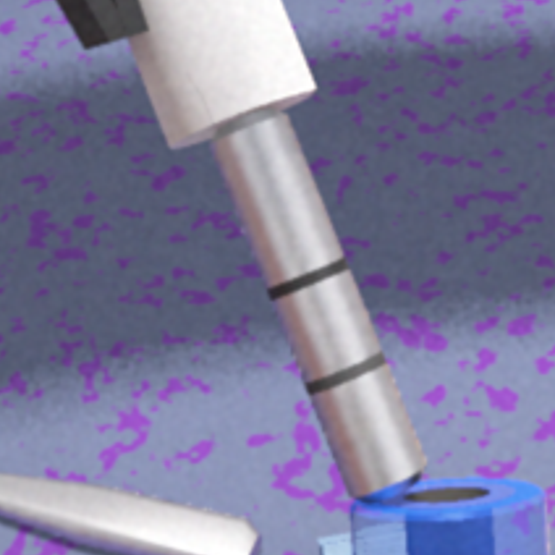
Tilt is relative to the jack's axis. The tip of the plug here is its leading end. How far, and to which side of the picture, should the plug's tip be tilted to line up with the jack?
19° to the left

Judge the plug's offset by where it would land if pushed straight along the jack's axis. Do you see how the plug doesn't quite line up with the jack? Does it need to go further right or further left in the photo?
It needs to go further right.

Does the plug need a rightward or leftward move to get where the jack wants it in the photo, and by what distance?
Rightward, 4 mm

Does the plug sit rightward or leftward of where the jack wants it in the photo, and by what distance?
Leftward, 4 mm
